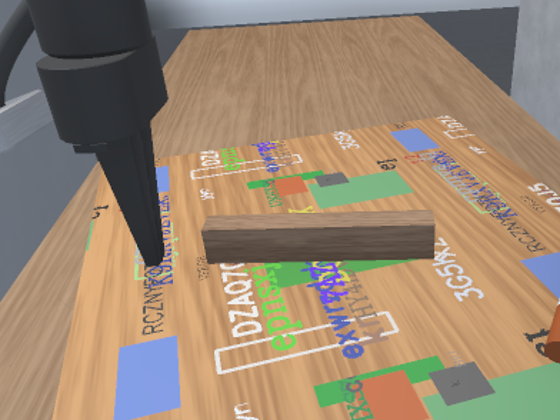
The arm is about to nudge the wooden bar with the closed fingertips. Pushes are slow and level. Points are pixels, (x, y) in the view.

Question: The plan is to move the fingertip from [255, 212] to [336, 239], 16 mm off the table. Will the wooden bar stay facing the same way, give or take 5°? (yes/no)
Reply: yes
